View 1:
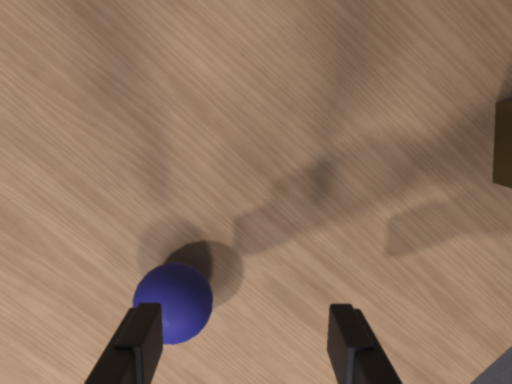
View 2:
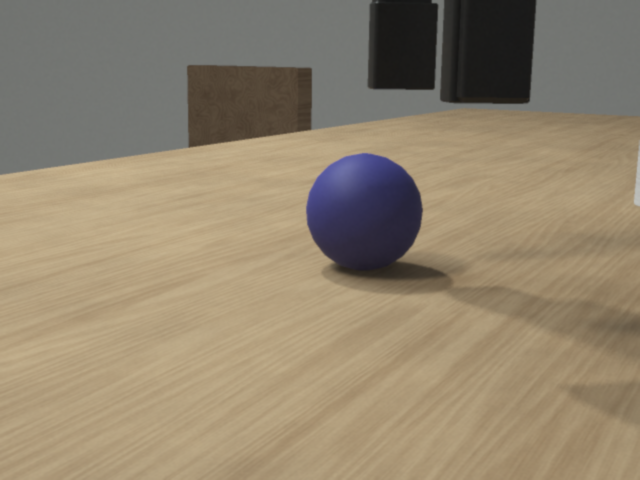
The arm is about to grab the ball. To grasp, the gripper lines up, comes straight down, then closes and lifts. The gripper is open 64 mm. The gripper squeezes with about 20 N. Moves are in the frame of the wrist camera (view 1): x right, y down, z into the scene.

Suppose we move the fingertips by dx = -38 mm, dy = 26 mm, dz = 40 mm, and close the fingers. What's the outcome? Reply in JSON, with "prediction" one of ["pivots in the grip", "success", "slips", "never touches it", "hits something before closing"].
{"prediction": "slips"}
